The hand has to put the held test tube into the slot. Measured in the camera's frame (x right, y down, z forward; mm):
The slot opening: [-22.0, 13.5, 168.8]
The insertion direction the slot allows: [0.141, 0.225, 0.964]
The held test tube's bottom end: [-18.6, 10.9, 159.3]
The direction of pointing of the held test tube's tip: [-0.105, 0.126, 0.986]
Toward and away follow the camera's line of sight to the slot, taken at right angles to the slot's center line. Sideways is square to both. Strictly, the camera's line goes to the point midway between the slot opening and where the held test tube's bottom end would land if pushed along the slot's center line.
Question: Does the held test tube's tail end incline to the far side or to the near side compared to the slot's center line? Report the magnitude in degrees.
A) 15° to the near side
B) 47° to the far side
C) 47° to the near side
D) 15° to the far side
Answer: A
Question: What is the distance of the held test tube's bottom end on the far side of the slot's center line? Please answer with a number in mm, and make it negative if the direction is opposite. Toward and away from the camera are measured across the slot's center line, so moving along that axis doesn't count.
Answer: -3.9
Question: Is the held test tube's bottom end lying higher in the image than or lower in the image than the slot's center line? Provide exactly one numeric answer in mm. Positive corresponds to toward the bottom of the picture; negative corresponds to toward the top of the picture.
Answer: -2.7
